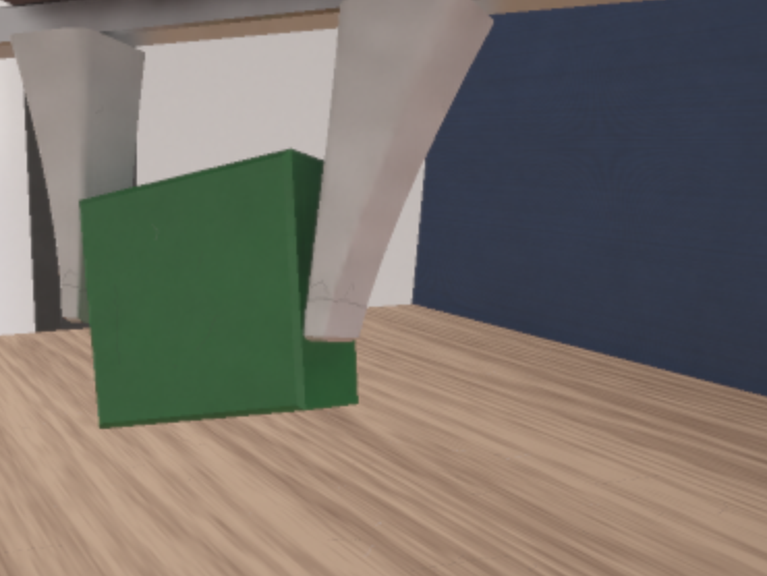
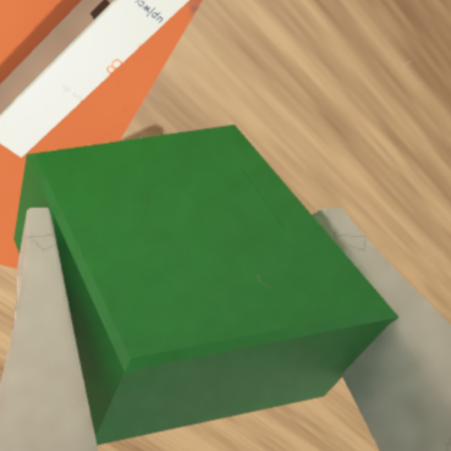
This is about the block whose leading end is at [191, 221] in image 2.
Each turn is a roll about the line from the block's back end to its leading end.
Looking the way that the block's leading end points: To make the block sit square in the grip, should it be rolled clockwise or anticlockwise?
Anticlockwise
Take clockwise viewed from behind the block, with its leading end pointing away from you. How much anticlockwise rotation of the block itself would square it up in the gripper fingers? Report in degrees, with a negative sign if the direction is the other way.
11
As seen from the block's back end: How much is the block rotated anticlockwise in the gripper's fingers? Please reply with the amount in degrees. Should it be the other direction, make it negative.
-11
